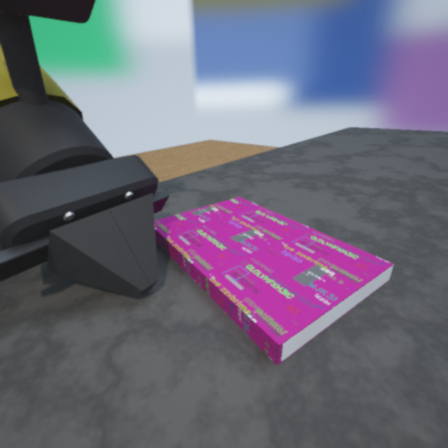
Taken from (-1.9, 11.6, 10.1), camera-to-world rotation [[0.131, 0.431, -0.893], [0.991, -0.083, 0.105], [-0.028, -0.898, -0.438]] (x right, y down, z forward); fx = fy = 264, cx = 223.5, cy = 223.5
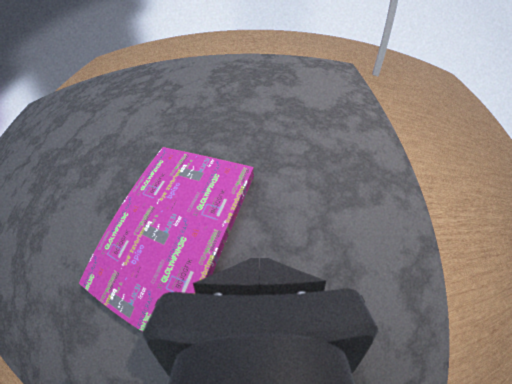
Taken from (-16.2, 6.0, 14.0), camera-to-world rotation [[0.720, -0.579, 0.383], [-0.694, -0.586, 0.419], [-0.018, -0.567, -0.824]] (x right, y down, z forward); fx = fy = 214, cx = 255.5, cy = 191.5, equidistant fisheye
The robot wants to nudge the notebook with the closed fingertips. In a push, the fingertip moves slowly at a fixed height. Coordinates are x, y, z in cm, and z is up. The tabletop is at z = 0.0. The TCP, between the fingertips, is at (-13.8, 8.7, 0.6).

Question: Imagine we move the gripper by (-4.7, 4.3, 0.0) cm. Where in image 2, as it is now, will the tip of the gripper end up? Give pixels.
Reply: (165, 262)

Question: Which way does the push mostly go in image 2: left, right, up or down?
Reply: left

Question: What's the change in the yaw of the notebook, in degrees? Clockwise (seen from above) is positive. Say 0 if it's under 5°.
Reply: 23
